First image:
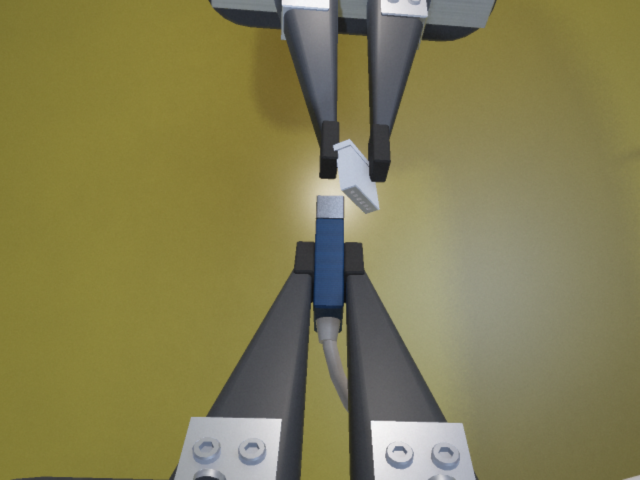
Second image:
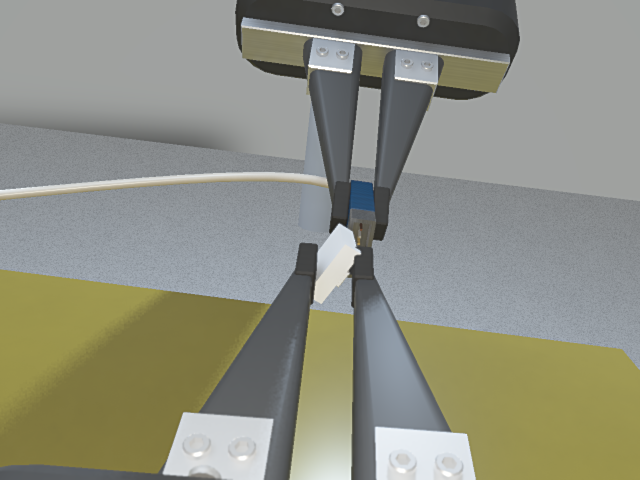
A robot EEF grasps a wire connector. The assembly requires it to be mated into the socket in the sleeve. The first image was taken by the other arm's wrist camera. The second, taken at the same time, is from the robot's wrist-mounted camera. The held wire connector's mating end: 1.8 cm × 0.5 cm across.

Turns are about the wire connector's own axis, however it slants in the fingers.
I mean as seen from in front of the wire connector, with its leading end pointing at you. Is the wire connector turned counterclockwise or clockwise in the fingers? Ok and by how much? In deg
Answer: counterclockwise, 31.9 degrees

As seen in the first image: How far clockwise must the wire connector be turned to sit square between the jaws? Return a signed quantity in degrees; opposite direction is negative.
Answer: 31.9

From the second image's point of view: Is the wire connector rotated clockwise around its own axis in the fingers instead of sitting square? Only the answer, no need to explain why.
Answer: yes
